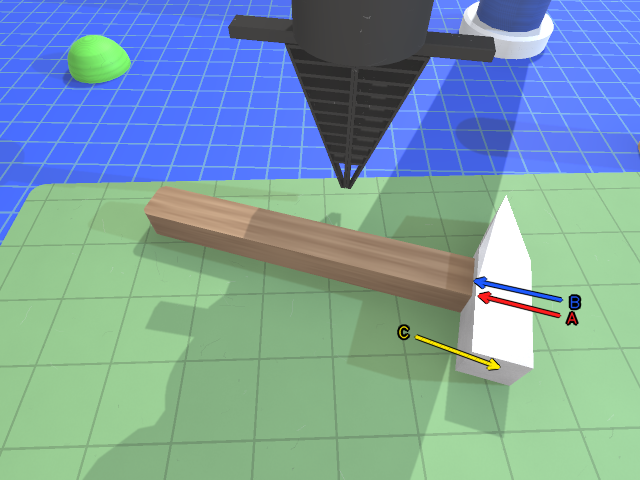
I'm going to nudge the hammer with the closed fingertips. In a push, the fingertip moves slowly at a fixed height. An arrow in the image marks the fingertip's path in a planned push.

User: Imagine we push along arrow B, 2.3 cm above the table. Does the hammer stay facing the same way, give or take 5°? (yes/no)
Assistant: yes
